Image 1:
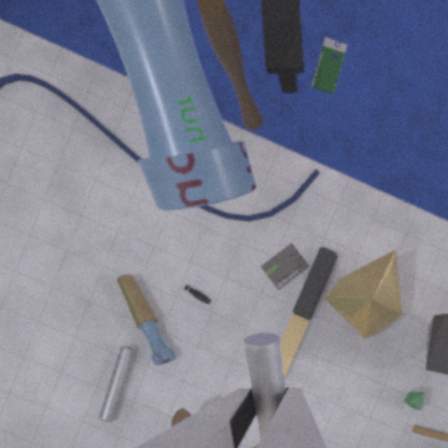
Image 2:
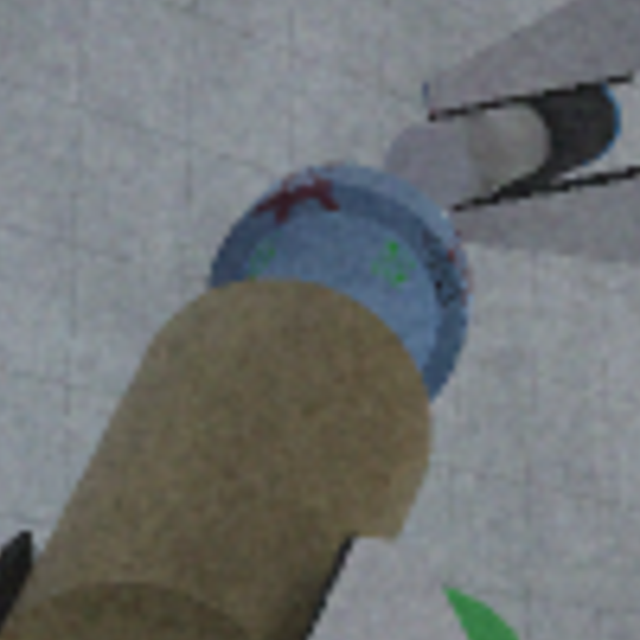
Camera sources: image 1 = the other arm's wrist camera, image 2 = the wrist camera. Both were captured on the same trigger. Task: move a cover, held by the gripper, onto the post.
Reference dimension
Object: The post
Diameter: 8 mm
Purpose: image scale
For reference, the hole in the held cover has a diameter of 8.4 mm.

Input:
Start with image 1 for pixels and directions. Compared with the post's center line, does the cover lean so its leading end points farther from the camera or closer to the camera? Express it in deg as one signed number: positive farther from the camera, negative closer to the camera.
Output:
3
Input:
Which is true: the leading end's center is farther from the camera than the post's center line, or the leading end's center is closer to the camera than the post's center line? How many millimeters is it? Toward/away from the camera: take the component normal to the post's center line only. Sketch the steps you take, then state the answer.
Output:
Leading end at x=208, y=197, post at x=261, y=339
Gap along the axis ≈ 29.1 mm
Pushed straight on, it lands at x=233, y=335
Its miss has a component of 6.3 px farther from the camera
Scale that way ≈ 1.55 px/mm
Offset = 6.3 / 1.55 = 4.1 mm
Answer: 4.1 mm farther
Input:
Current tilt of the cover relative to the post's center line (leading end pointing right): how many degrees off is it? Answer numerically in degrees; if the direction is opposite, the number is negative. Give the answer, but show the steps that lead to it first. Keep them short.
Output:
Leading end at x=208, y=197
20 mm back along its center line: x=165, y=70
If it were straight, that would be at x=184, y=69
The difference has a component of 19.5 px left
At about 6.22 px/mm, that's 19.5 / 6.22 = 3.1 mm
Its back end leans asin(3.1 / 20) = 9° that way, so its leading end points right
Answer: 9
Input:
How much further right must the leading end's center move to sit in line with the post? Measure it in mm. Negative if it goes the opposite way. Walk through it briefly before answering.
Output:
Leading end at x=208, y=197, post at x=261, y=339
Gap along the axis ≈ 29.1 mm
Pushed straight on, it lands at x=233, y=335
Its miss has a component of 27.3 px left
Scale that way ≈ 4.43 px/mm
Offset = 27.3 / 4.43 = 6.2 mm
Answer: 6.2
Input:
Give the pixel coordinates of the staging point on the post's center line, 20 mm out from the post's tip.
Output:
x=248, y=248
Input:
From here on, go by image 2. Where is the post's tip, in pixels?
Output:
x=427, y=169
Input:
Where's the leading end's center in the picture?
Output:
x=348, y=288
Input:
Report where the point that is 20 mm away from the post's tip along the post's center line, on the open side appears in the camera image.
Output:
x=379, y=184
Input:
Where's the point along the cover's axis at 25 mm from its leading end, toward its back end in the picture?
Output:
x=306, y=374
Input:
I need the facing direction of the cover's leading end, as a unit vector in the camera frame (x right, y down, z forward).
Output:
[-0.01, -0.41, 0.91]
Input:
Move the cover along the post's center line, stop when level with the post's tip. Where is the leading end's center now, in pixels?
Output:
x=421, y=251
